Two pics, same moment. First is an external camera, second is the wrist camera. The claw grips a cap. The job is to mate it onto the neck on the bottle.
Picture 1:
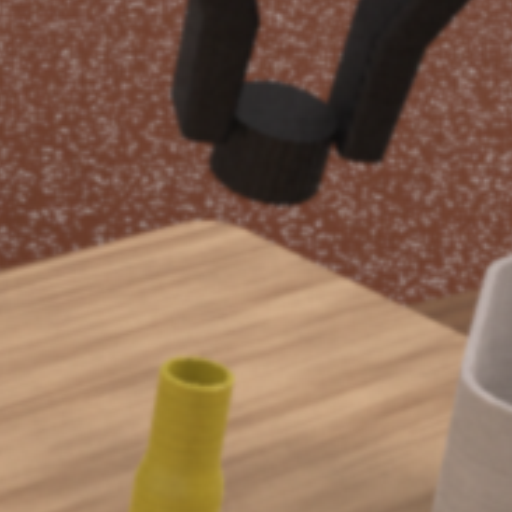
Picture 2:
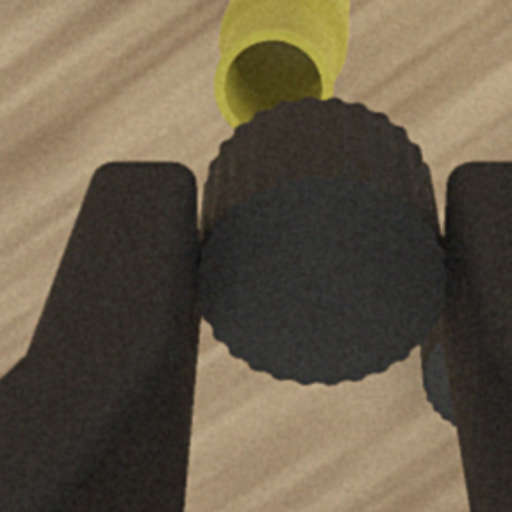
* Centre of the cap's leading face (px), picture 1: (264, 174)
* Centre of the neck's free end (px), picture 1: (197, 372)
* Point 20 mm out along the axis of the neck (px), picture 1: (212, 282)
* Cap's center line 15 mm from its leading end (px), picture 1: (282, 110)
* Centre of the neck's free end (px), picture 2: (273, 87)
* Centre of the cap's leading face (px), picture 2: (318, 198)
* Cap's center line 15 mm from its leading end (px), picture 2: (321, 284)
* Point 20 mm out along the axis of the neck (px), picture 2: (263, 133)
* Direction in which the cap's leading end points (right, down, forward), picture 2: [0.00, -0.48, 0.88]
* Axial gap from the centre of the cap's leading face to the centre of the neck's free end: 43.8 mm
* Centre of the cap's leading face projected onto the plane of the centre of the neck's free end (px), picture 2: (327, 84)
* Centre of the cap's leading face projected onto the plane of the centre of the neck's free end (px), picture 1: (230, 372)
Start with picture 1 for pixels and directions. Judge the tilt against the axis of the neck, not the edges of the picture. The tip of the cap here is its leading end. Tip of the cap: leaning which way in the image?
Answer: Left
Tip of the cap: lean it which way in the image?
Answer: Right
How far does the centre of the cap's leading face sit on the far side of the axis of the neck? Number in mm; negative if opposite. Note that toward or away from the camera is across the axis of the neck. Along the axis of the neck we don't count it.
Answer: 2.3
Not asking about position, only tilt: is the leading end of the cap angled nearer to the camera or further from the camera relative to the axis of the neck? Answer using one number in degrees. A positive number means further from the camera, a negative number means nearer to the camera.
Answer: 10
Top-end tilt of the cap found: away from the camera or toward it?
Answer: The top end is tilted 10° toward the camera.
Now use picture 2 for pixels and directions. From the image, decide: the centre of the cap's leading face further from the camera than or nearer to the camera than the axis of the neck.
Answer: Nearer
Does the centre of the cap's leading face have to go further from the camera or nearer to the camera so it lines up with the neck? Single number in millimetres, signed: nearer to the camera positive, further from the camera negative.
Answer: -1.5
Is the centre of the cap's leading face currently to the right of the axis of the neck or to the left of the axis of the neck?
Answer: Right
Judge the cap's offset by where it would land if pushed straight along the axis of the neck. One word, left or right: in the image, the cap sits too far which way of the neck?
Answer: right
